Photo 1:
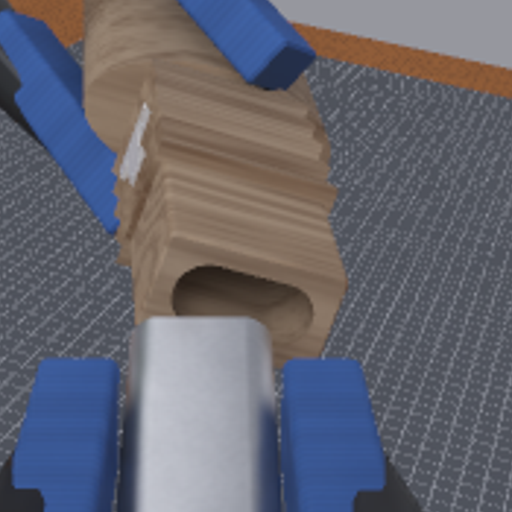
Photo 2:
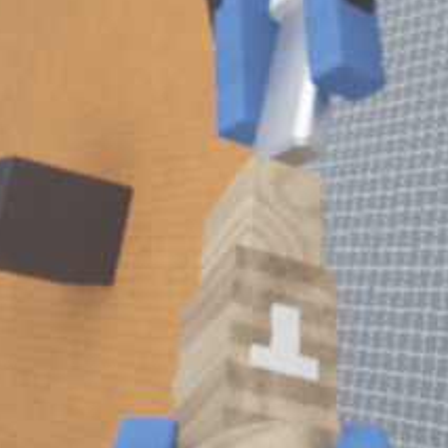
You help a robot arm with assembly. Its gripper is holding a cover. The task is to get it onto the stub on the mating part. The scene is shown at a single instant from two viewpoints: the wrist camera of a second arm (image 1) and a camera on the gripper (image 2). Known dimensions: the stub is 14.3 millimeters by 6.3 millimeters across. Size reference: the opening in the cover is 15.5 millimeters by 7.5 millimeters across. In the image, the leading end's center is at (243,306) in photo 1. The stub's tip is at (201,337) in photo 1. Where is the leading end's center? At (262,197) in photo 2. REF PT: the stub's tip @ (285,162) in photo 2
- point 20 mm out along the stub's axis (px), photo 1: (202,221)
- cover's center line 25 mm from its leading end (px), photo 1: (220,190)
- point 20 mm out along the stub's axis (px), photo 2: (264,274)
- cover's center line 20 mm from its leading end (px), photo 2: (256,315)
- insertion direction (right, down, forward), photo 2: [0.17, -0.71, 0.69]
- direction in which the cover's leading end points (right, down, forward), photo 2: [0.04, -0.71, 0.70]
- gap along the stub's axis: 5 mm
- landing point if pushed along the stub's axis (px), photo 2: (268,171)
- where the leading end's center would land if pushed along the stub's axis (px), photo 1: (244,338)
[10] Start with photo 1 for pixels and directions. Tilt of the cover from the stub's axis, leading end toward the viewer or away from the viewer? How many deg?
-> 5° toward
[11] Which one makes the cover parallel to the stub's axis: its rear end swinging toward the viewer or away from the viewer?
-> toward
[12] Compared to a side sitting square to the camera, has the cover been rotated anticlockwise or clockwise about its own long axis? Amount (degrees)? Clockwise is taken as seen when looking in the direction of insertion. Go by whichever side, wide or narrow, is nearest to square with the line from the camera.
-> 29° anticlockwise
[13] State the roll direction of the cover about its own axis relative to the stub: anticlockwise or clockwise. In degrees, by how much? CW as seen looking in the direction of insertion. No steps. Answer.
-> 19° anticlockwise
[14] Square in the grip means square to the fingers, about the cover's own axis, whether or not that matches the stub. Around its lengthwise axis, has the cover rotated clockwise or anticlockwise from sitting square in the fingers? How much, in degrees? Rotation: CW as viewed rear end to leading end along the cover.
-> 22° clockwise
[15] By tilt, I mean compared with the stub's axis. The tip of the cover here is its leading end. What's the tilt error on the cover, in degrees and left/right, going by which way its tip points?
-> 5° right
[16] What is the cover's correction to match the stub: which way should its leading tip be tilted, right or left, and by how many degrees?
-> Left, 5 degrees
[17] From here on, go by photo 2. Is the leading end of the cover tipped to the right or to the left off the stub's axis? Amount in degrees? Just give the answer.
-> 7° left
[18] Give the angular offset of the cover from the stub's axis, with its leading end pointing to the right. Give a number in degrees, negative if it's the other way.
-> -7
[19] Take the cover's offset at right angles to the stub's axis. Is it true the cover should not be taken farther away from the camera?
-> Yes
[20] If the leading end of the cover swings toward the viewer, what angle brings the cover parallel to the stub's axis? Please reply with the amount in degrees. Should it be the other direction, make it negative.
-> 1
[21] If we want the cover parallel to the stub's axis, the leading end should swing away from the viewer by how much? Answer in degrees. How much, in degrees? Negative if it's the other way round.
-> -1
